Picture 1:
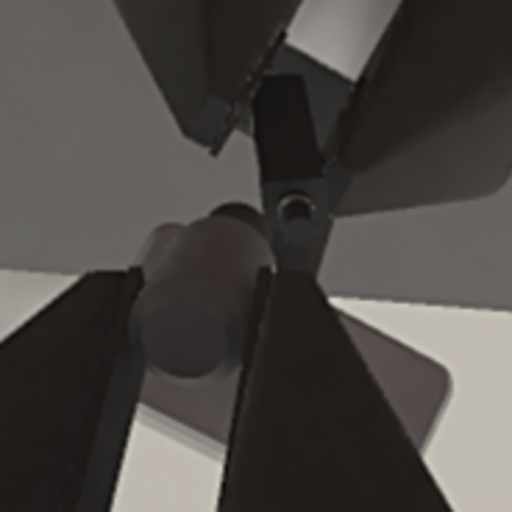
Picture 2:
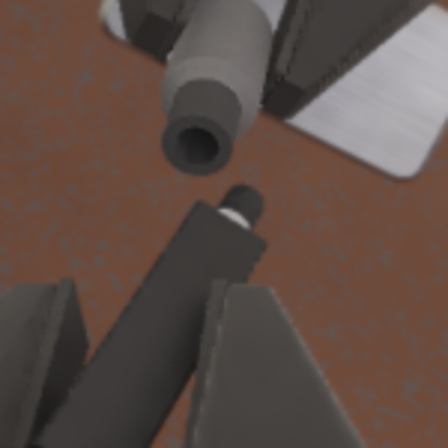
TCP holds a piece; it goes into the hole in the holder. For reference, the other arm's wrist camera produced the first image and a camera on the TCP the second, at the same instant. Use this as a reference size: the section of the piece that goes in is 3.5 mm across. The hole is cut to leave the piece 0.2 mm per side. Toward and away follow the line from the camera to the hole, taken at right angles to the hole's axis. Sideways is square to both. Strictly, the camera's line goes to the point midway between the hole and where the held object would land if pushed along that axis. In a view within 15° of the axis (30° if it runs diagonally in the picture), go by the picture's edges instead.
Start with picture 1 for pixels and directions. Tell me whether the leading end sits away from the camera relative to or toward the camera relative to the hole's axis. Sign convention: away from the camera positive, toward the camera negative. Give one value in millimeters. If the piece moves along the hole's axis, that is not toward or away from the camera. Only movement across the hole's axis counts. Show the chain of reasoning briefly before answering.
Leading end at (299, 232), hole at (237, 234)
Gap along the axis ≈ 9.4 mm
Pushed straight in, it lands at (287, 265)
Its miss has a component of 9.3 px away from the camera
Scale that way ≈ 9.76 px/mm
Offset = 9.3 / 9.76 = 1.0 mm
So: 1.0

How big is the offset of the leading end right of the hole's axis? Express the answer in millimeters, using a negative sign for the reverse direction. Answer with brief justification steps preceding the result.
Leading end at (299, 232), hole at (237, 234)
Gap along the axis ≈ 9.4 mm
Pushed straight in, it lands at (287, 265)
Its miss has a component of 58.8 px right
Scale that way ≈ 10.7 px/mm
Offset = 58.8 / 10.7 = 5.5 mm
So: 5.5

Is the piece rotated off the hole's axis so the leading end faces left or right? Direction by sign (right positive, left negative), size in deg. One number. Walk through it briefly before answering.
Leading end at (299, 232)
30 mm back along its center line: (278, 108)
If it were straight, that would be at (329, 149)
The difference has a component of 62.5 px left
At about 8.29 px/mm, that's 62.5 / 8.29 = 7.5 mm
Its tail end leans asin(7.5 / 30) = 14° that way, so its leading end points right
So: 14

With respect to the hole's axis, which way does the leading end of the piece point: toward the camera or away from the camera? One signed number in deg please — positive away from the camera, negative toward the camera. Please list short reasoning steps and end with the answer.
Leading end at (299, 232)
30 mm back along its center line: (278, 108)
If it were straight, that would be at (329, 149)
The difference has a component of 19.8 px toward the camera
At about 7.84 px/mm, that's 19.8 / 7.84 = 2.5 mm
Its tail end leans asin(2.5 / 30) = 5° that way, so its leading end points away from the camera
So: 5
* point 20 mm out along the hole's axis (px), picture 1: (268, 171)
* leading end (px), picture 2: (246, 200)
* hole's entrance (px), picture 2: (196, 146)
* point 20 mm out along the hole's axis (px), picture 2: (161, 277)
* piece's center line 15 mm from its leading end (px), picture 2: (175, 312)
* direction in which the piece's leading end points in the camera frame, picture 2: [0.25, -0.62, 0.75]
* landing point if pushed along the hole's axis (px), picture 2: (257, 143)

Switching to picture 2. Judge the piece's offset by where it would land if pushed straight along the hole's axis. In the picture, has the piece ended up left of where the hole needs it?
No
